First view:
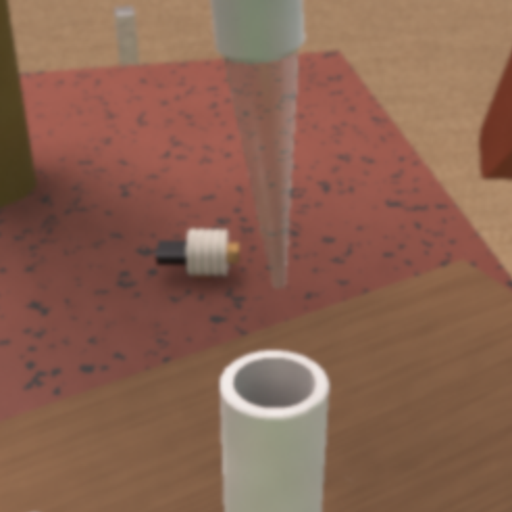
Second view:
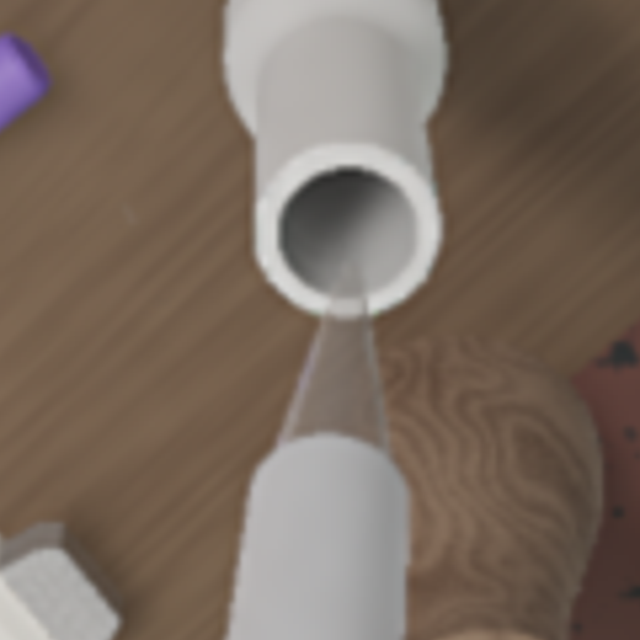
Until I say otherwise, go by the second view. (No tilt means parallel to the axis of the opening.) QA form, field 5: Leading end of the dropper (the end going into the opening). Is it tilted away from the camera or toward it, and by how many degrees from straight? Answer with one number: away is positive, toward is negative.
-2°

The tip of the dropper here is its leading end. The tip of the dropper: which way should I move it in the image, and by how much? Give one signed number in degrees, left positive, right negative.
4°

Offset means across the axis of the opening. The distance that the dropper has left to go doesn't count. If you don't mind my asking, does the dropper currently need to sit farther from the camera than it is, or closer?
farther

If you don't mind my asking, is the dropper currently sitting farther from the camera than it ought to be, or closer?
closer

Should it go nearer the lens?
No
